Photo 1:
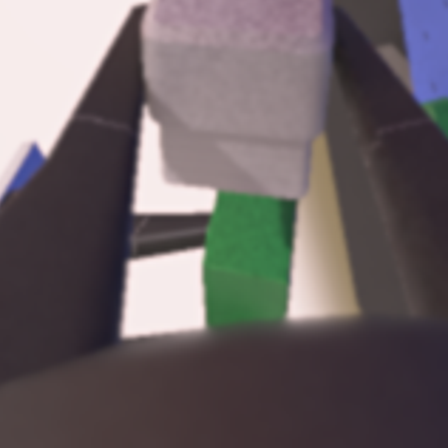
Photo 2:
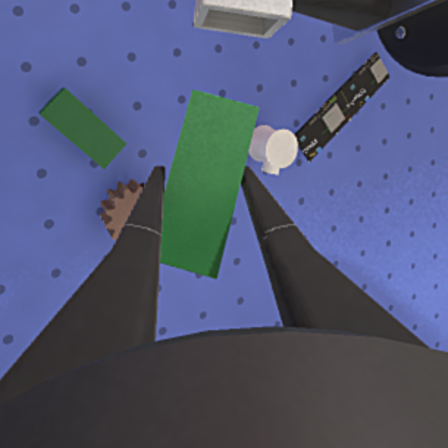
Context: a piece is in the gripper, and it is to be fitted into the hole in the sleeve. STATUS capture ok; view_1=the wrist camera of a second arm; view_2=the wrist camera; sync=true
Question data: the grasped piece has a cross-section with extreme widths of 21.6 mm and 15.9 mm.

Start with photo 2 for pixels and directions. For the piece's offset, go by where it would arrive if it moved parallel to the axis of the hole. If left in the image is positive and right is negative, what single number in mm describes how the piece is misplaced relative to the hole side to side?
+2.2 mm
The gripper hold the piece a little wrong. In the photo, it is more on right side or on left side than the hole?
Left side
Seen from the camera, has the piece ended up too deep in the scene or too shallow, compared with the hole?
Too deep
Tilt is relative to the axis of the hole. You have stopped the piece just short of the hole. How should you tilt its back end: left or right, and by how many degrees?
Right, 8°
